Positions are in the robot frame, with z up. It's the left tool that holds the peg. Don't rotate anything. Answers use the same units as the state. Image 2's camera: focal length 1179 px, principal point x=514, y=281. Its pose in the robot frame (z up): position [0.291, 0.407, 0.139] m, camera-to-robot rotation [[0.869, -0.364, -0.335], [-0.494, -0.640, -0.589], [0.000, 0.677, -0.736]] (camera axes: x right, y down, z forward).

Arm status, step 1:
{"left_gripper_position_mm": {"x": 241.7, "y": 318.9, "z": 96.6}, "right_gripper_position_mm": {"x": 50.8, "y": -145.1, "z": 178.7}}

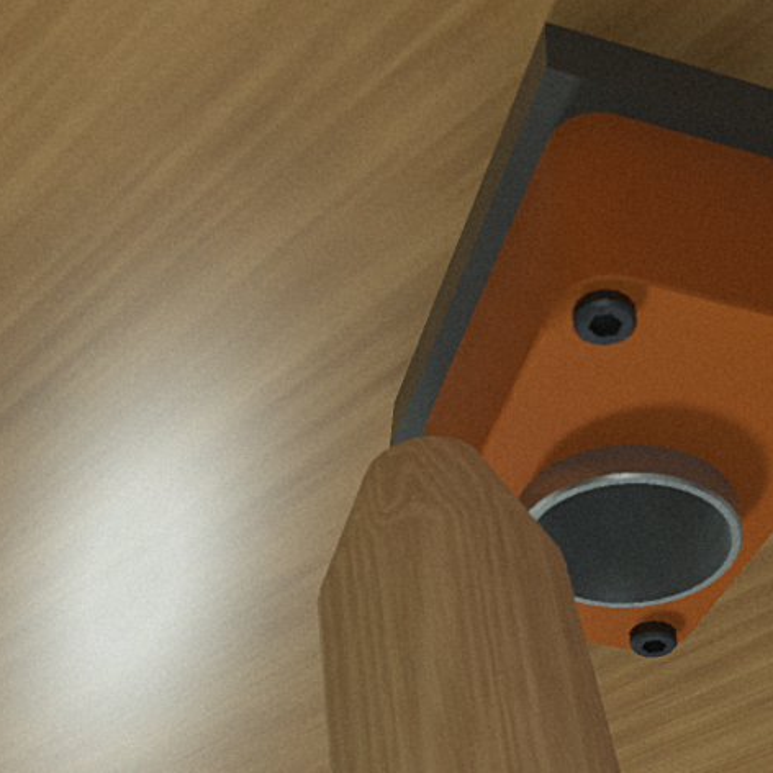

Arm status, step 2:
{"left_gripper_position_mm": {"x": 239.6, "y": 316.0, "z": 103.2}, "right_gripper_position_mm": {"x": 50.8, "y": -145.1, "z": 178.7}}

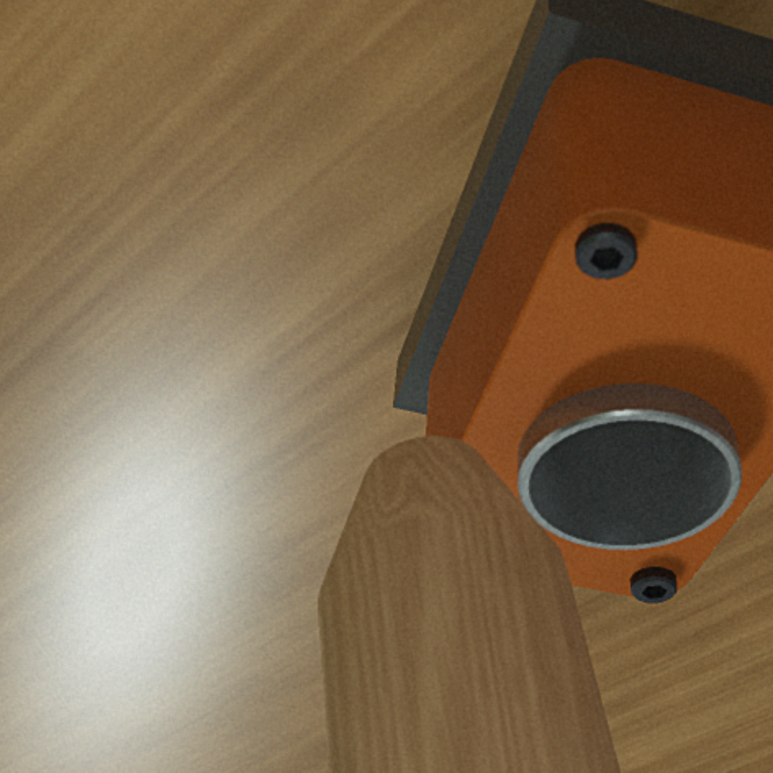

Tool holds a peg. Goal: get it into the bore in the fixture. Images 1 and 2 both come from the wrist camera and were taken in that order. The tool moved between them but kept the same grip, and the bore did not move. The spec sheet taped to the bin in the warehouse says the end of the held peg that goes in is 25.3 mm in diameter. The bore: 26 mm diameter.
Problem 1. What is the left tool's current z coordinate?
103.2 mm
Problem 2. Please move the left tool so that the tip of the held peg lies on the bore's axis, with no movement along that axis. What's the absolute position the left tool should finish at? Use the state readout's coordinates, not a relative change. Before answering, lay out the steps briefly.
Now at {"x": 239.6, "y": 316.0, "z": 103.2}
Move by {"x": 12.9, "y": -27.3, "z": 0.0}
x: 239.6 + 12.9 = 252.5
y: 316.0 - 27.3 = 288.7
z: 103.2 + 0.0 = 103.2
Answer: {"x": 252.5, "y": 288.7, "z": 103.2}
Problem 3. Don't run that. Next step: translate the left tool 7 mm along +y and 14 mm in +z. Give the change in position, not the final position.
{"x": 0.0, "y": 7.0, "z": 14.0}
